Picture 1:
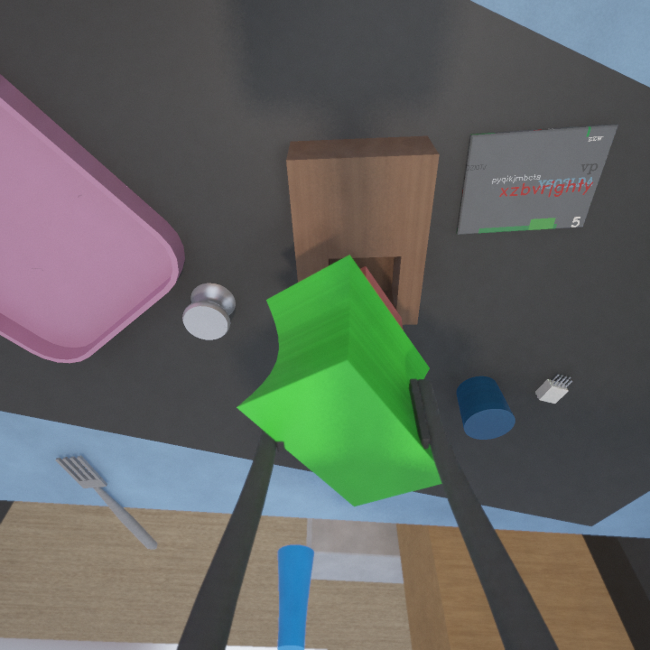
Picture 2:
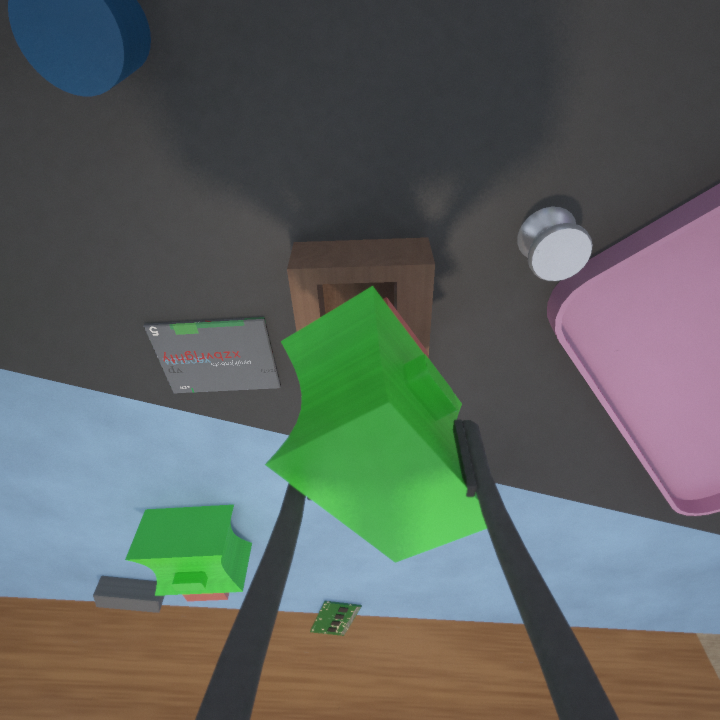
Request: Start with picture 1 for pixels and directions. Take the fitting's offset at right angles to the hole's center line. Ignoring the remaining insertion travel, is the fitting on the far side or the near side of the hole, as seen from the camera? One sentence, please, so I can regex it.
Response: It is on the near side.

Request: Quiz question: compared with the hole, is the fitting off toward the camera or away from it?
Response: Toward it

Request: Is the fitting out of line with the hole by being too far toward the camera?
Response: Yes

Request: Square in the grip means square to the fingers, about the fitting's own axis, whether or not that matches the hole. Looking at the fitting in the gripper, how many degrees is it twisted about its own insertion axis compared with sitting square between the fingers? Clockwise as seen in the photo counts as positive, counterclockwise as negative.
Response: -31°

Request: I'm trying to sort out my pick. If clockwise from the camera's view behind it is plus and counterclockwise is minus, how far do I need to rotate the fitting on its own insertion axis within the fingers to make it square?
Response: 31°

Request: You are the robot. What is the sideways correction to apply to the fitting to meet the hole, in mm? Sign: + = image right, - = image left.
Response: +5.3 mm

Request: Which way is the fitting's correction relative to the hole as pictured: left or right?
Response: Right

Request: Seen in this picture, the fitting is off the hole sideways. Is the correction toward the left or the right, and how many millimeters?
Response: Toward the right, 5.3 mm

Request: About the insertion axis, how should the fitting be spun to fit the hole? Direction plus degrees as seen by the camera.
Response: CW 31°

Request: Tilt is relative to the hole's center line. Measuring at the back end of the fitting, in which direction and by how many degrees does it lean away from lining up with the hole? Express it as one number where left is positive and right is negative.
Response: +3°

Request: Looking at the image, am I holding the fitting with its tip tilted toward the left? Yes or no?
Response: No
